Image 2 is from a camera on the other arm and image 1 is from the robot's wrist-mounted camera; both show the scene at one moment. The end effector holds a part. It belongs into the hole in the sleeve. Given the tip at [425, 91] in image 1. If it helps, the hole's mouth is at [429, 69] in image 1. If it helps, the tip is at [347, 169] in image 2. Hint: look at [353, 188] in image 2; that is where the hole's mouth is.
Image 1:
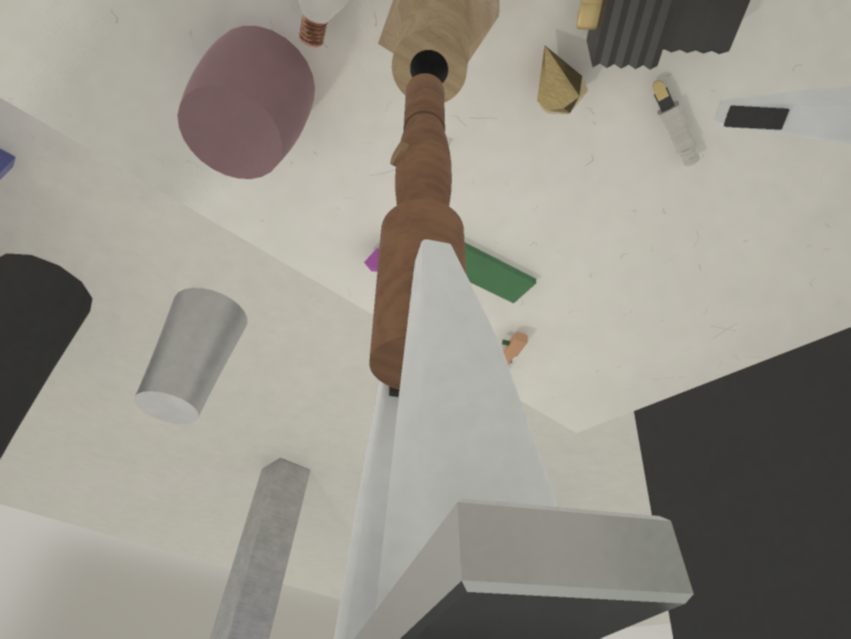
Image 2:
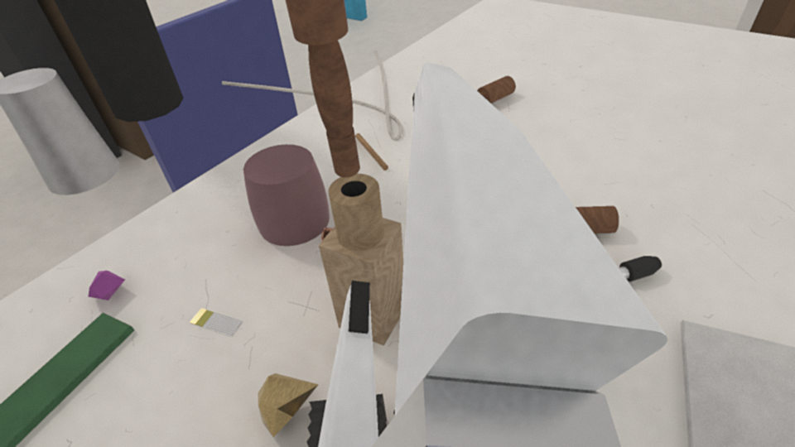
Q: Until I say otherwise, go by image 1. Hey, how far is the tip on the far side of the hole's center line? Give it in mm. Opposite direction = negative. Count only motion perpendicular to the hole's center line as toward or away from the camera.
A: 1.6

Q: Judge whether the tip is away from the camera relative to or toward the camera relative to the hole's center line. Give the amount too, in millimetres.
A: away, 1.6 mm

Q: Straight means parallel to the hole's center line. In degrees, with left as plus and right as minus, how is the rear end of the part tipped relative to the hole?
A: -5°

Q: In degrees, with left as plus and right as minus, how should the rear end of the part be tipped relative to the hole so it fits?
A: +5°
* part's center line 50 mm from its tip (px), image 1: [423, 193]
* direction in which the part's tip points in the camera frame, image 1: [0.01, -0.78, 0.63]
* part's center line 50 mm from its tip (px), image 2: [328, 69]
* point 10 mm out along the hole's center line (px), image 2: [351, 171]
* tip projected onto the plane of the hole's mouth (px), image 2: [350, 188]
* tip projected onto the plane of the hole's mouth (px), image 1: [428, 74]
